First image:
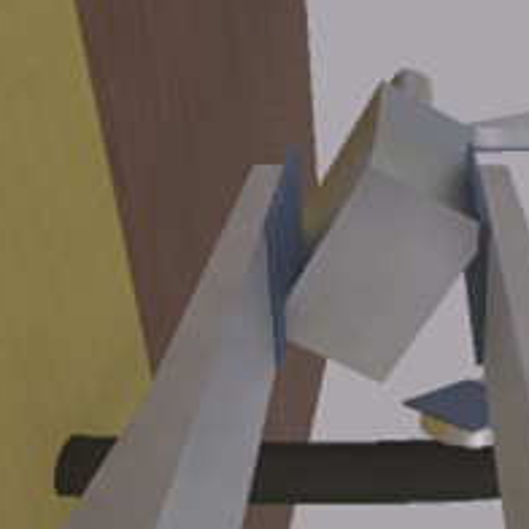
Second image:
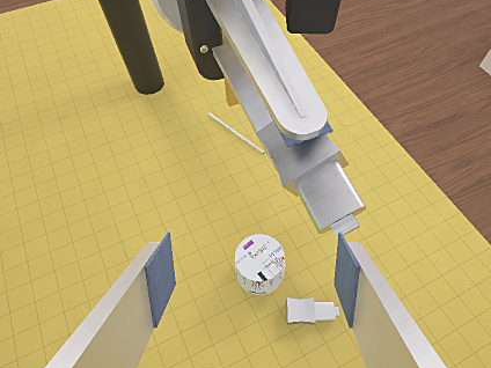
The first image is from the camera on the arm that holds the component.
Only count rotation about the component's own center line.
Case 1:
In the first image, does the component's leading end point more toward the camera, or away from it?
Away
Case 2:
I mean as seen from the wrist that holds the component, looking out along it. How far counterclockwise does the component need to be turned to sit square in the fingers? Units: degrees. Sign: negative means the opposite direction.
30
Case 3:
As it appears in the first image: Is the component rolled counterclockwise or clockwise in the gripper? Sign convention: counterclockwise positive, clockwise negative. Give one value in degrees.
-30
